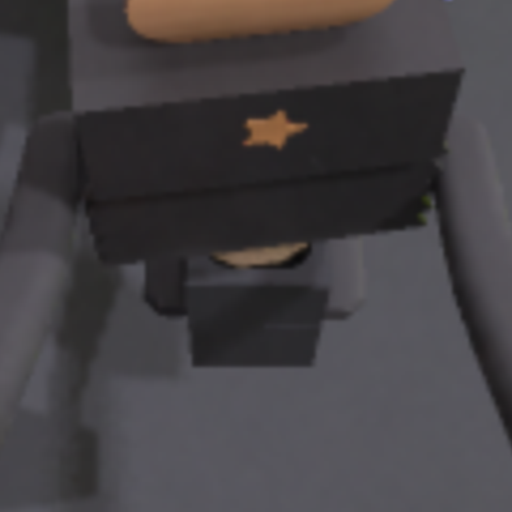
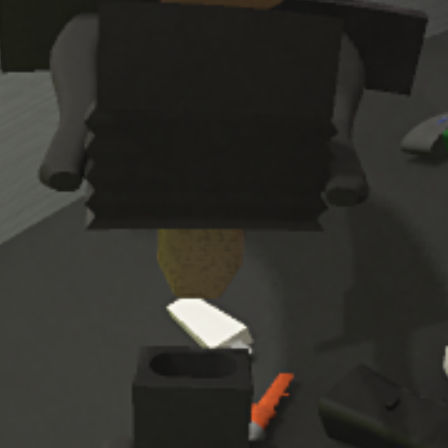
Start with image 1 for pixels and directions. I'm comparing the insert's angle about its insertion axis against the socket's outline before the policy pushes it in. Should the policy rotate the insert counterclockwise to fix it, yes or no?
No.

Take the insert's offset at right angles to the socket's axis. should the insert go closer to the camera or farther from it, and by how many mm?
farther from the camera, 6 mm

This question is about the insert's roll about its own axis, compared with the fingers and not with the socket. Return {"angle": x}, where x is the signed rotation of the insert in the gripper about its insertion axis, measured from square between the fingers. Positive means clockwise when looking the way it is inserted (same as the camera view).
{"angle": -8.3}

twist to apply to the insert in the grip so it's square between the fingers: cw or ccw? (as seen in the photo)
cw
